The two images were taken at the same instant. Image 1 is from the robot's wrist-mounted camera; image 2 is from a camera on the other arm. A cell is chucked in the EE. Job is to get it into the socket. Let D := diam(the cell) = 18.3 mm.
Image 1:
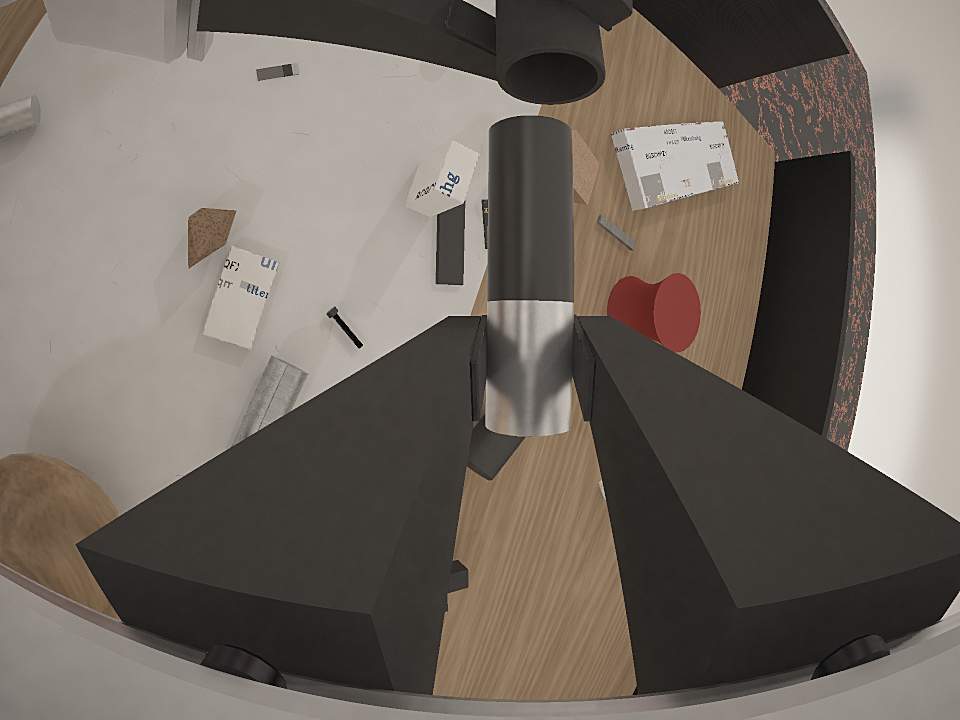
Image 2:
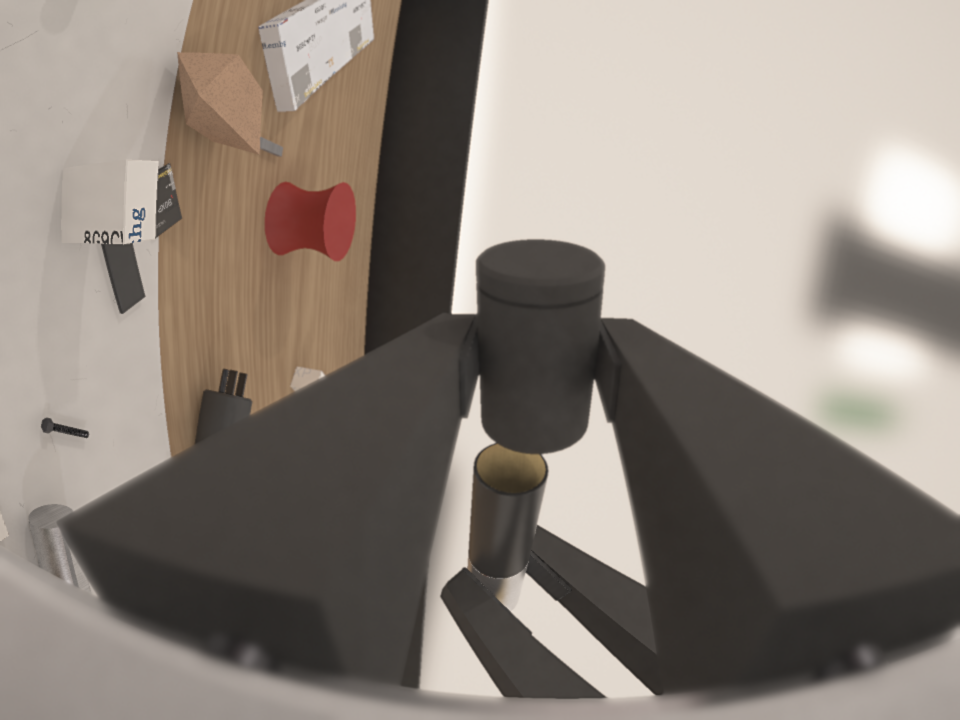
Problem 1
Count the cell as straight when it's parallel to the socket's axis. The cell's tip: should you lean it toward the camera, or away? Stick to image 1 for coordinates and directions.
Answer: away
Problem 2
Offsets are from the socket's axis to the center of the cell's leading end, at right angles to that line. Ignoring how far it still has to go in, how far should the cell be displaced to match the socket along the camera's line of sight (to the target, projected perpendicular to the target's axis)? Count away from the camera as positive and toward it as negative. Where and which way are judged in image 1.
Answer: -2.2 mm
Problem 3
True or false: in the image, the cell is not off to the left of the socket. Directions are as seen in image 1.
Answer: False
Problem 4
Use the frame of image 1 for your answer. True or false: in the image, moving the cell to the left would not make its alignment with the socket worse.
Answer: False
